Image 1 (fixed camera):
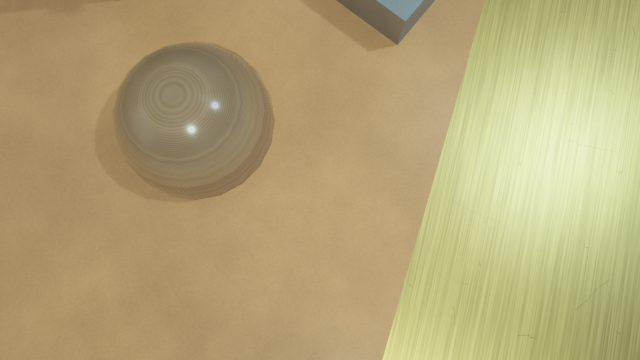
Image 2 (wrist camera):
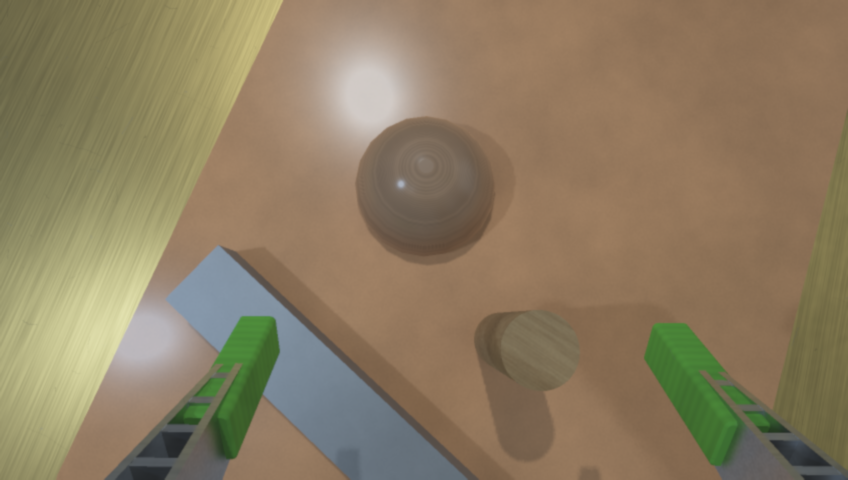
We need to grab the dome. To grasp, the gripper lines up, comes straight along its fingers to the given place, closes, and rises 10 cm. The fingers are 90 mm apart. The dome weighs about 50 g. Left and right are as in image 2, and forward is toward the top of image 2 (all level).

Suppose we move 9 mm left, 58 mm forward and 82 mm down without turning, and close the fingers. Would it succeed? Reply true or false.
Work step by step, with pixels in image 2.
Open fingertips: (318, 191) and (526, 195)
Their height above the table: 30 mm
Way in: clear.
The fingers overlap it by 3 mm from their tips.
They meet a corner or a slope.
That's too steep for friction to hold.
Answer: false
